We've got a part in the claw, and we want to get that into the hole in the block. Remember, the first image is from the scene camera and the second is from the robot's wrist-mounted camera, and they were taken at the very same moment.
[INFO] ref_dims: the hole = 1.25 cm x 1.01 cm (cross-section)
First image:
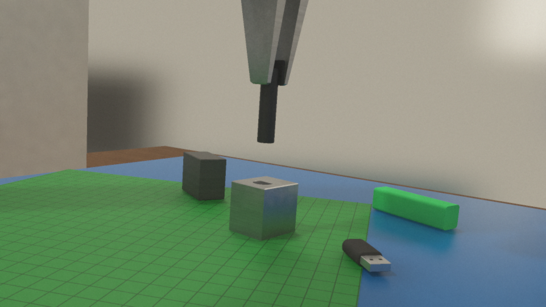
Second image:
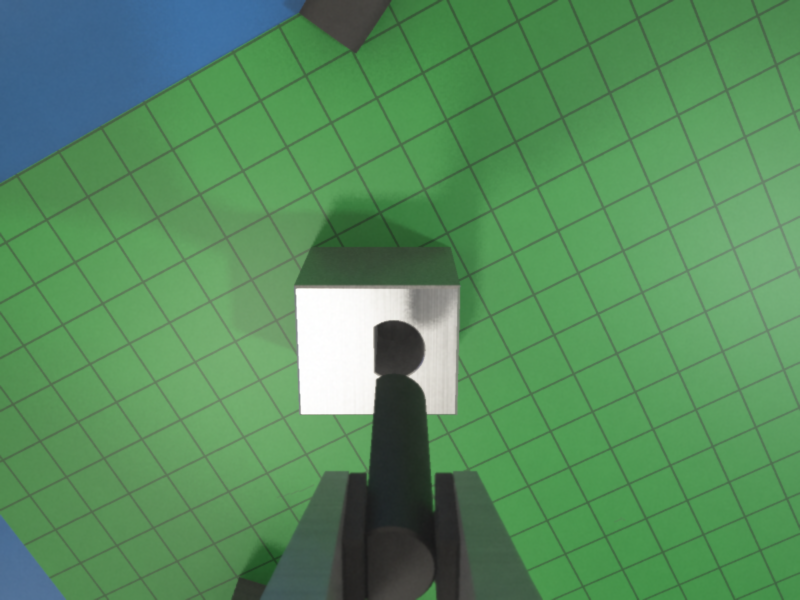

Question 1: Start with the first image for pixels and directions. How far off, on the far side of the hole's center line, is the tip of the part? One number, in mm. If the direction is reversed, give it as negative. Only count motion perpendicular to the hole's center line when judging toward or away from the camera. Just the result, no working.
-1

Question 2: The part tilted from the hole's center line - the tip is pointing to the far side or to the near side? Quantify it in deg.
0 deg

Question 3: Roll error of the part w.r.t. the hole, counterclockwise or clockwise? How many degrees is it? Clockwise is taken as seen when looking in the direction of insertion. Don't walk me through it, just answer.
0 deg
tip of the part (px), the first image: [265, 142]
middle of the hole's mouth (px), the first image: [262, 182]
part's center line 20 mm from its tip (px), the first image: [267, 110]
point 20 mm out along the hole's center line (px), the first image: [264, 151]
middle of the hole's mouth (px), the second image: [393, 350]
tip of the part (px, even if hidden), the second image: [394, 402]
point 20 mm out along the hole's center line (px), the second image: [392, 390]
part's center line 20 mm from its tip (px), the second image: [393, 459]
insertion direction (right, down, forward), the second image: [0.00, -0.30, 0.95]
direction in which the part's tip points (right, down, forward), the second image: [0.00, -0.30, 0.95]
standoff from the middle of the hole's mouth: 26 mm
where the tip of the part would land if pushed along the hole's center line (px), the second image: [395, 348]
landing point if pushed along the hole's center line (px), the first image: [262, 182]
